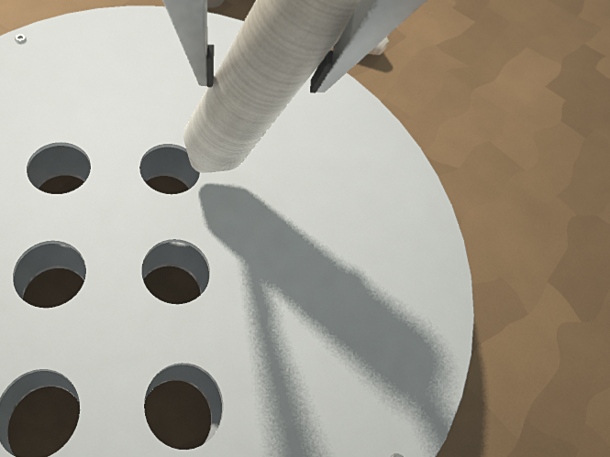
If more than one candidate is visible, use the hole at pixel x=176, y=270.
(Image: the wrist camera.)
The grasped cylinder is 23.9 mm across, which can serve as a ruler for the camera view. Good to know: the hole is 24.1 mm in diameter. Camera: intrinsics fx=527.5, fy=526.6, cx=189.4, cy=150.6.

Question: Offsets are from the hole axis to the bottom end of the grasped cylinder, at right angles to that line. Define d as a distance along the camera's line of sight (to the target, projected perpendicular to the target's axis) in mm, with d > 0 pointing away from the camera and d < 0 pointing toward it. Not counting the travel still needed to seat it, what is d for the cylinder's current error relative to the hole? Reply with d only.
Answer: 39
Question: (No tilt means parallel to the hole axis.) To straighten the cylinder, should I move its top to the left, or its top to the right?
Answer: Top to the left
